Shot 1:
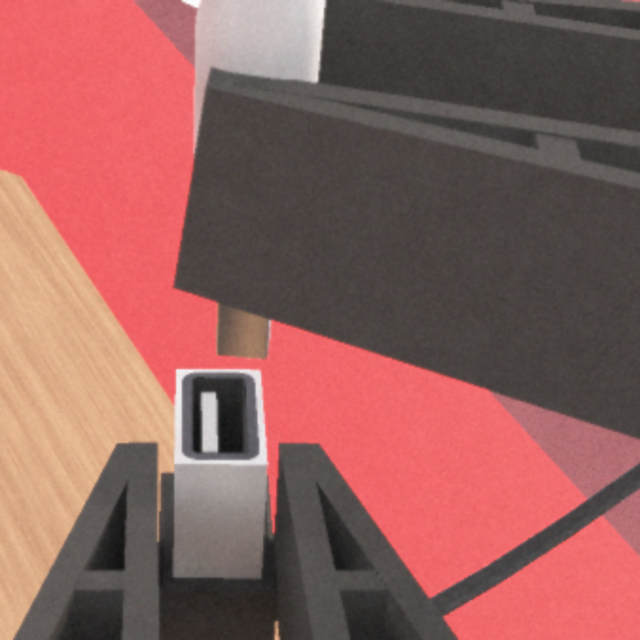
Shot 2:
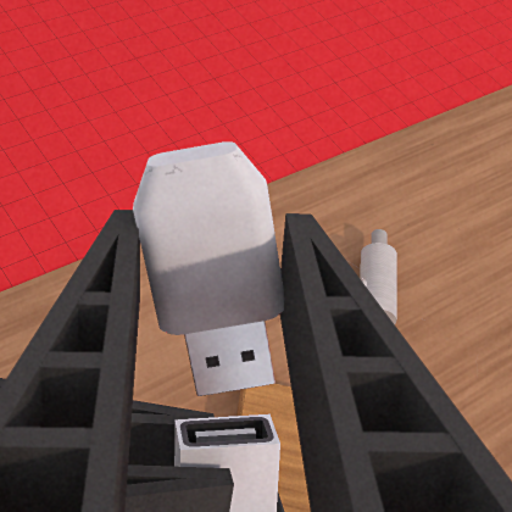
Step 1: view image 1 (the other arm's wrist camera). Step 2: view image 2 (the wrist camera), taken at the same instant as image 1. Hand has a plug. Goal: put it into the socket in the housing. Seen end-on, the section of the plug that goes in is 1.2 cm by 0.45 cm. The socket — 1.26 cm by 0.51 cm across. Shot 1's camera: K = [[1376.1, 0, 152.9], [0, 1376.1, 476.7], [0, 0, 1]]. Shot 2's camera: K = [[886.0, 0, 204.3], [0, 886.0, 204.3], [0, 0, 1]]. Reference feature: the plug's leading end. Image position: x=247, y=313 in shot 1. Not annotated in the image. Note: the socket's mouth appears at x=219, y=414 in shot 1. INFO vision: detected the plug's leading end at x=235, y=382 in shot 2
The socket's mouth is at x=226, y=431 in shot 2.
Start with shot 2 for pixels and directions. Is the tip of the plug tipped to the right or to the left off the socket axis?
Right
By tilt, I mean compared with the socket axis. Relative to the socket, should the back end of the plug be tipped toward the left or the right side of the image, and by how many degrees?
Toward the right side, 11 degrees
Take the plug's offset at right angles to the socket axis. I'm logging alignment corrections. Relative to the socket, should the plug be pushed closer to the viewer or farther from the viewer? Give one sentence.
It should be pushed farther from the viewer.
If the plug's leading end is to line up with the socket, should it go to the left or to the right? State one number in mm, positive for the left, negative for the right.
1.1
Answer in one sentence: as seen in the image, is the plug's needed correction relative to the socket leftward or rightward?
Its needed correction is leftward.
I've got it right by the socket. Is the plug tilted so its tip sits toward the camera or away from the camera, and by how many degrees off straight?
Tip away from the camera, 2°
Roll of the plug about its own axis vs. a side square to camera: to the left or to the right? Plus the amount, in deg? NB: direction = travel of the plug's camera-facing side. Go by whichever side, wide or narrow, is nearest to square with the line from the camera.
Left, 3 degrees
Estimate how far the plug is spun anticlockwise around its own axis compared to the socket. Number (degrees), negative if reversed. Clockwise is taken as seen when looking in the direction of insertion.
-6
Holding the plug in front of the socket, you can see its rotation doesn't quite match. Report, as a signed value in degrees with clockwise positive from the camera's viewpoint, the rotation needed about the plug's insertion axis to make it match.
-6 degrees
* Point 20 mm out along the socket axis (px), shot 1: x=225, y=214
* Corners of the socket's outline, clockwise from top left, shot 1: x=191, y=377, x=245, y=378, x=249, y=454, x=191, y=453
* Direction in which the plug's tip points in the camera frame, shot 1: [0.01, 0.68, 0.74]
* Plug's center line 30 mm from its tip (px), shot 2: x=201, y=202
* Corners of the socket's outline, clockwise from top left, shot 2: x=185, y=424, x=262, y=419, x=268, y=438, x=189, y=443
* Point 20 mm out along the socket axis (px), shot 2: x=230, y=318
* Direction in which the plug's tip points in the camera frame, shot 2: [0.17, 0.92, 0.36]
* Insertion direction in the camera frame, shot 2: [-0.02, 0.94, 0.35]
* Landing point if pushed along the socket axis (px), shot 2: x=233, y=439
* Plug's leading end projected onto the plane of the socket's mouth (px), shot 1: x=243, y=410
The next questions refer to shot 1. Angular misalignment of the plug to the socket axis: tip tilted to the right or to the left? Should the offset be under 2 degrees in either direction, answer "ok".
ok
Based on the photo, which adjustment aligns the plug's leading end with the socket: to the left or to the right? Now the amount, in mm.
Left, 2.1 mm
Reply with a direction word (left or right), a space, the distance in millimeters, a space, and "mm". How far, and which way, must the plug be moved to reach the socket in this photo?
left 2.1 mm
